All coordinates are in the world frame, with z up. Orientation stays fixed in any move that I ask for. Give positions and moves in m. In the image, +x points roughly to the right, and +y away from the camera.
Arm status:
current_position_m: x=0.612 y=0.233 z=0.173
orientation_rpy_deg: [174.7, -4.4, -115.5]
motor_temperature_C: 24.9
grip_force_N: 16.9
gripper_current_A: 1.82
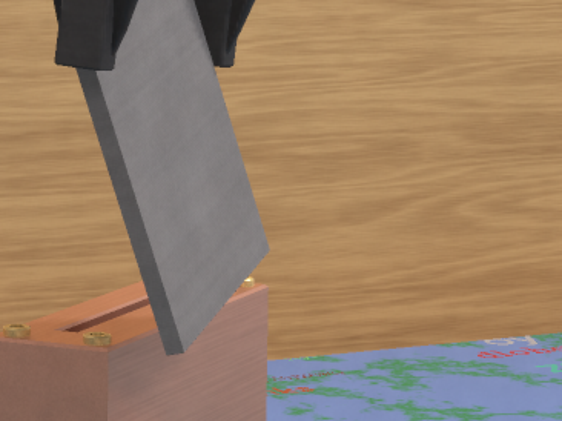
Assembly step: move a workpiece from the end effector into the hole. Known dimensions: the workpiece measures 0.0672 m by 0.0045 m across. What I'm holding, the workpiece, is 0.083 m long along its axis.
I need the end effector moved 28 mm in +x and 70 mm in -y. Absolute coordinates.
x=0.640 y=0.163 z=0.173
